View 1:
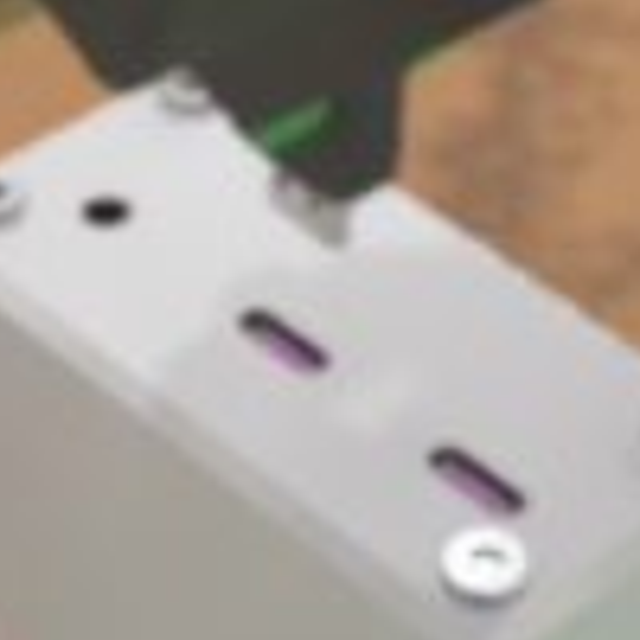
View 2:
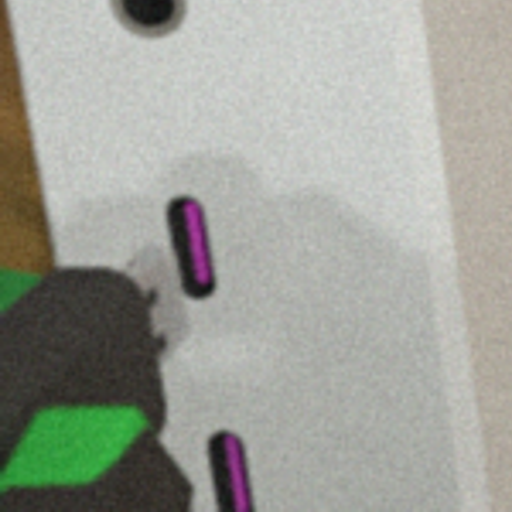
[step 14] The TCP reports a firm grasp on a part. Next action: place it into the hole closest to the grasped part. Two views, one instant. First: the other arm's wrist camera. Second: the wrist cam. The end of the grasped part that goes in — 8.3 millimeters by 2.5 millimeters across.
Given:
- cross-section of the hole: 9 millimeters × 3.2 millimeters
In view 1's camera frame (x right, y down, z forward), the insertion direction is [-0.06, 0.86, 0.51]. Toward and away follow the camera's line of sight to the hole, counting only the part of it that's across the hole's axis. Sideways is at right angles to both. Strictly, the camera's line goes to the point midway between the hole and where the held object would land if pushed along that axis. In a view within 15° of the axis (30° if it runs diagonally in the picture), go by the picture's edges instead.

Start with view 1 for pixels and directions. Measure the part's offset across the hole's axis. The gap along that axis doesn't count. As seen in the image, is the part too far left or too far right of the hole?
Too far right

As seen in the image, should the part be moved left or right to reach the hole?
Left

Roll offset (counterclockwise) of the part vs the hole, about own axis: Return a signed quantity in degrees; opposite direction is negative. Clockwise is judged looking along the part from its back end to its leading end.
-1.0

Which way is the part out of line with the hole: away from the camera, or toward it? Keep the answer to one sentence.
It is out of line away from the camera.

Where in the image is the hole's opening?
[283, 340]

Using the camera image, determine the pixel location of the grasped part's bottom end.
[308, 221]

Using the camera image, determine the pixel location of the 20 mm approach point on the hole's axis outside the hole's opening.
[288, 126]

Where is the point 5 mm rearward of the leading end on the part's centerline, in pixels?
[311, 169]

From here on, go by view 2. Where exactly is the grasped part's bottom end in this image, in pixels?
[167, 291]

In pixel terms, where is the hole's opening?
[191, 248]

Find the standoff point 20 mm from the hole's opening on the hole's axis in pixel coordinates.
[11, 412]

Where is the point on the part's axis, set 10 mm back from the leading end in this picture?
[77, 382]

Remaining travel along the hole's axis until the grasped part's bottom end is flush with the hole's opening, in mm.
9 mm

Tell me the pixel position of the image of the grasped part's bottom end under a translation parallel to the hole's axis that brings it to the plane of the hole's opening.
[233, 230]

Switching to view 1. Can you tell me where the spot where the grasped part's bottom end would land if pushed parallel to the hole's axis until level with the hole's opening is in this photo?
[306, 310]
